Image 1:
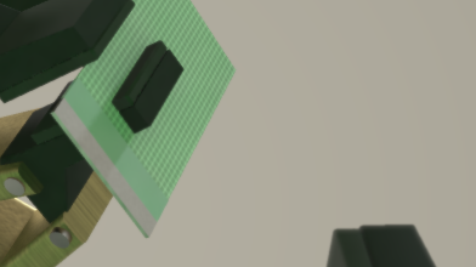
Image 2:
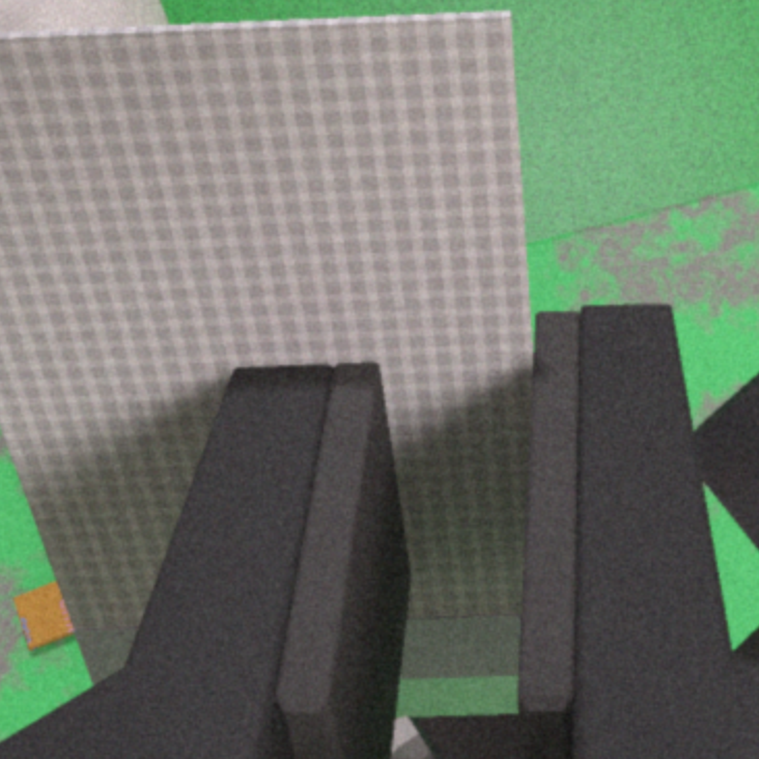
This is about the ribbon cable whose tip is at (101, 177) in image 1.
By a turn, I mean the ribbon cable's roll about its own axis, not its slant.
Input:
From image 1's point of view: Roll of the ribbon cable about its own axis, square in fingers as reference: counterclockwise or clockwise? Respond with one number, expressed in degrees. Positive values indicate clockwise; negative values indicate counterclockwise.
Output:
+2
